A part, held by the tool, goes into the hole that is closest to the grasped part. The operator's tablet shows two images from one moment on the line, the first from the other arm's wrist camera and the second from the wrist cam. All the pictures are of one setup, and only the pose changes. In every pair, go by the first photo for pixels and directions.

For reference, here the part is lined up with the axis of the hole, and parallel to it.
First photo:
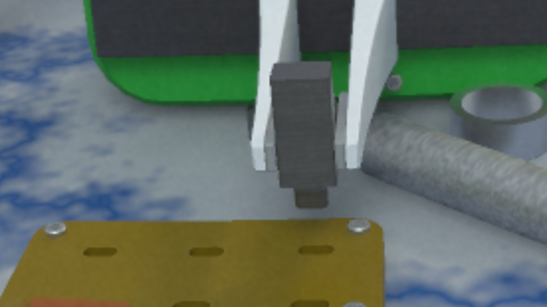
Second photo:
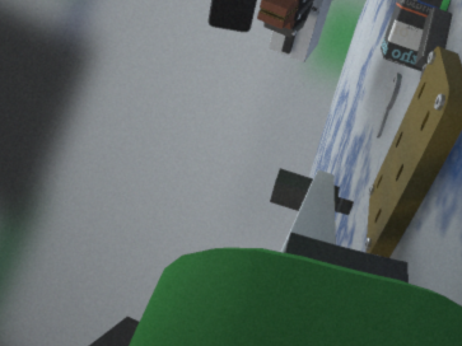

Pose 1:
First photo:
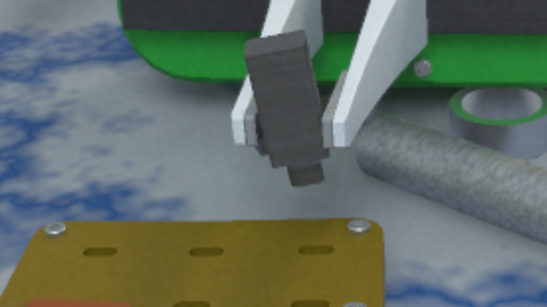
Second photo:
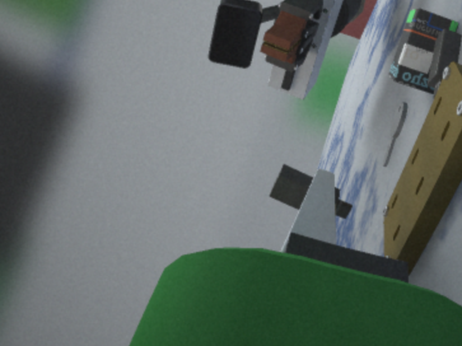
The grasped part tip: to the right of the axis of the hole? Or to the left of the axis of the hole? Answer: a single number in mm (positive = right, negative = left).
-0.4
